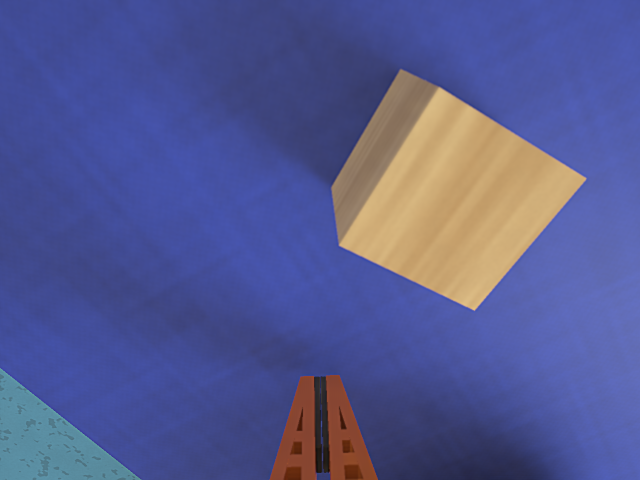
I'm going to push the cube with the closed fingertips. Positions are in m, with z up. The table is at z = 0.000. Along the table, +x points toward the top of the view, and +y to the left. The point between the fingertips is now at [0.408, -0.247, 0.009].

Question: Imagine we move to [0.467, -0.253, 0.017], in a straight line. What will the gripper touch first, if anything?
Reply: The cube

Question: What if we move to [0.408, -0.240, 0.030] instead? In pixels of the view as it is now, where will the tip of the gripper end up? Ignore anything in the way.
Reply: [292, 448]

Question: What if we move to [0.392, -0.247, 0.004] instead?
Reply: [320, 411]

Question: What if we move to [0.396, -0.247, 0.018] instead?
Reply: [321, 440]
